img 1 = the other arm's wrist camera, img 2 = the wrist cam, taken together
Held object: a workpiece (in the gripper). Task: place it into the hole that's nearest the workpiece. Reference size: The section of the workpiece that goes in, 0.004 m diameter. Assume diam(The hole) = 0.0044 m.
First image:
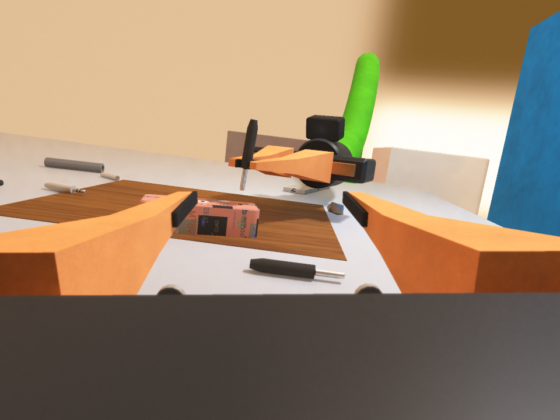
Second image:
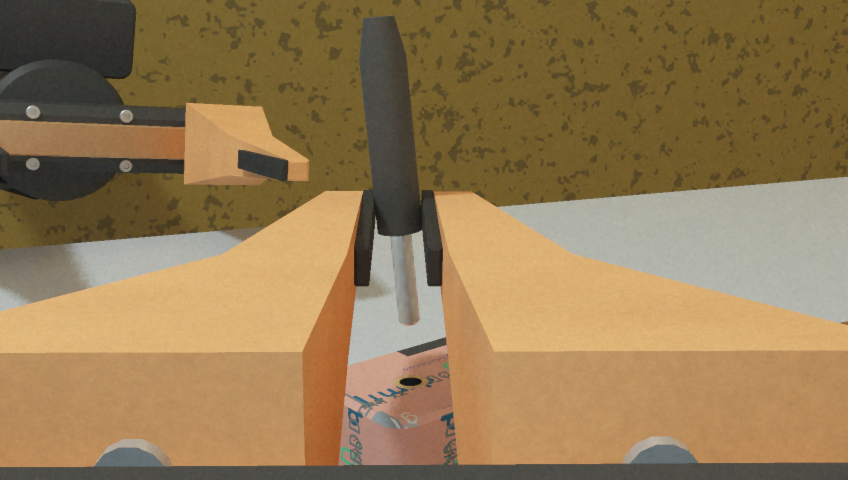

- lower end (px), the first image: [241, 190]
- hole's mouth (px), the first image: [240, 204]
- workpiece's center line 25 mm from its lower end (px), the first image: [247, 159]
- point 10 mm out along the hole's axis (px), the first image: [241, 192]
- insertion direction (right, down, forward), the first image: [-0.12, 0.98, 0.18]
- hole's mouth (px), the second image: [410, 381]
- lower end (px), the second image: [409, 323]
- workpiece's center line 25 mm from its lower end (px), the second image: [396, 193]
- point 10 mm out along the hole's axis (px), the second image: [409, 332]
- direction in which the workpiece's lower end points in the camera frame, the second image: [0.09, 0.96, 0.25]
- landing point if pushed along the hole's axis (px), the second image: [410, 381]
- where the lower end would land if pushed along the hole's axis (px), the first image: [240, 204]
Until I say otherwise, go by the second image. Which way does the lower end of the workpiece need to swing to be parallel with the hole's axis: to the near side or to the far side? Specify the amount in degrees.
0 degrees
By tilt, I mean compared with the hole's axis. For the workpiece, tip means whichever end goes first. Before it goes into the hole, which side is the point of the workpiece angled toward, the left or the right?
It's angled toward the right.
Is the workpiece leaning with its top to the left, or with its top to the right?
Top to the left
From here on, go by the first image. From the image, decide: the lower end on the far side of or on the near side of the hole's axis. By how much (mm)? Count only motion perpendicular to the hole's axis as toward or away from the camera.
0.0 mm
